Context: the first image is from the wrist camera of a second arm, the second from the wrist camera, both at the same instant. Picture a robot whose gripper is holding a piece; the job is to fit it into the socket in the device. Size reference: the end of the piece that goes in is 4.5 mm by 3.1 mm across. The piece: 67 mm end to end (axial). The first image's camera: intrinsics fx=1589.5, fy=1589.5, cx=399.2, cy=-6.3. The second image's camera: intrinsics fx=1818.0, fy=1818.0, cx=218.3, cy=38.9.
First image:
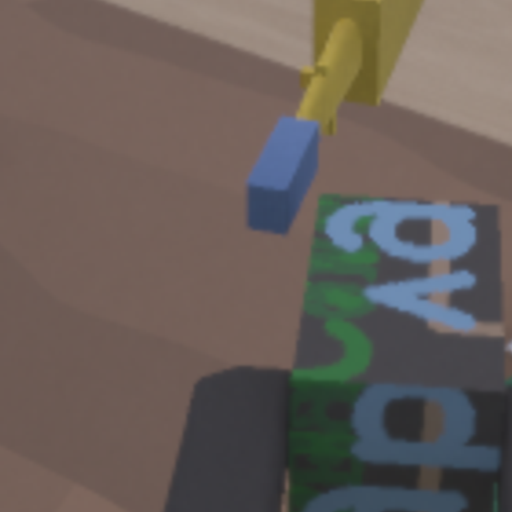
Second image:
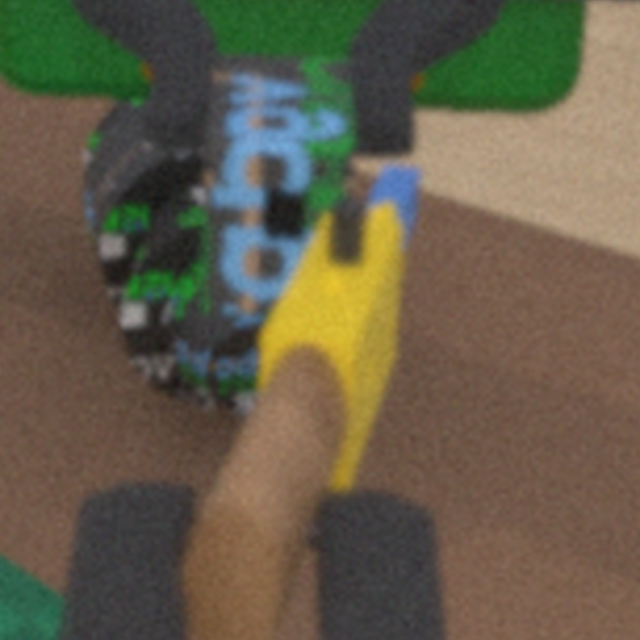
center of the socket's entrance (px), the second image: (284, 215)
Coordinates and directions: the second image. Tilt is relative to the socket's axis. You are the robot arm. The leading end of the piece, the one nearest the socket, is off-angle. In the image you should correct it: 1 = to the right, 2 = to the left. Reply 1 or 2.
2
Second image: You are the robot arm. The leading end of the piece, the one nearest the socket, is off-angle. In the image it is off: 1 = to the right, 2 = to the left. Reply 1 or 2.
1
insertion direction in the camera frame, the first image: [-0.04, 0.43, -0.90]
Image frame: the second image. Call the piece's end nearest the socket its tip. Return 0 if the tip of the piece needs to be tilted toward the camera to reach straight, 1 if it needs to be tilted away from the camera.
0
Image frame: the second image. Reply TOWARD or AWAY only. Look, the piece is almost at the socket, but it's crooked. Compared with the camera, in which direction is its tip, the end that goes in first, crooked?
AWAY
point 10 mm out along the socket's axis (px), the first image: (400, 198)
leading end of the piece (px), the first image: (266, 210)
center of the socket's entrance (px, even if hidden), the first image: (395, 270)
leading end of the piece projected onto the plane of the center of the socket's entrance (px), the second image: (400, 182)
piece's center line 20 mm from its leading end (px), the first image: (336, 68)
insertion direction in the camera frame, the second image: [0.04, -0.35, 0.94]
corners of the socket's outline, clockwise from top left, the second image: (264, 188), (307, 190), (304, 241), (262, 240)
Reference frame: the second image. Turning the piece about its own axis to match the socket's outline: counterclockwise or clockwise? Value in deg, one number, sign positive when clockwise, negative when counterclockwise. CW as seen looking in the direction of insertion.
-0.5
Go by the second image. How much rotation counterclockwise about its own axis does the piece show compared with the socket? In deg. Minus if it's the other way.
-0.5
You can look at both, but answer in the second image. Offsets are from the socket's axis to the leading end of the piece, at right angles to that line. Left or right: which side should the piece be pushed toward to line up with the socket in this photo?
left
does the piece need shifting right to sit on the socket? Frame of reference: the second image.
no
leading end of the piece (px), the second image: (401, 189)
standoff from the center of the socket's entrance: 2 mm
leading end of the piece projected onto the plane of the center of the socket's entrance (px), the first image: (263, 221)
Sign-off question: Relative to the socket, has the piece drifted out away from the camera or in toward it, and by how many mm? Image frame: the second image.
In toward the camera, 3 mm
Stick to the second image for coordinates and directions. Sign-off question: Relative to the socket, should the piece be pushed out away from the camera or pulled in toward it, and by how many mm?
Out away from the camera, 3 mm
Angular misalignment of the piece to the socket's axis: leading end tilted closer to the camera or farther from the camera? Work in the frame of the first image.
farther
